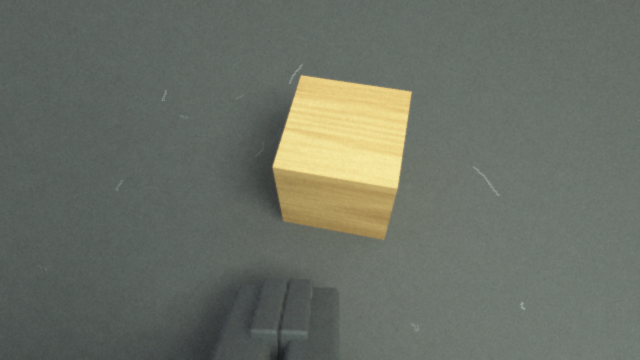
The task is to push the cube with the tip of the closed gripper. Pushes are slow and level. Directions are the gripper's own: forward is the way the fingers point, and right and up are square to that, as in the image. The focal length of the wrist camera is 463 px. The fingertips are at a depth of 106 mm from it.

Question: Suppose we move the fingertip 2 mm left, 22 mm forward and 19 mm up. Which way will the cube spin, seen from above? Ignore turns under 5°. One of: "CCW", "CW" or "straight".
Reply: CW

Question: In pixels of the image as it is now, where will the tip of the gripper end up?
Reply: (290, 194)
